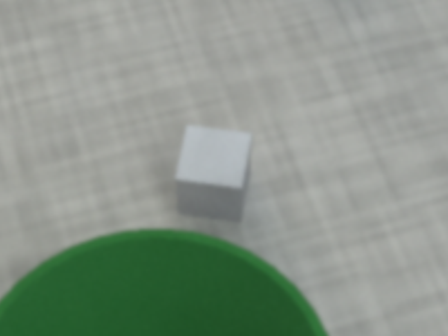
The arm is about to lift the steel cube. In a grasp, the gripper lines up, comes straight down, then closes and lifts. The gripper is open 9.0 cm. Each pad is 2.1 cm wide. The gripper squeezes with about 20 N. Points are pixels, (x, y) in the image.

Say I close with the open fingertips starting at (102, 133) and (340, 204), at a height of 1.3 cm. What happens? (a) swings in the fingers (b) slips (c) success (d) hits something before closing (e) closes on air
c
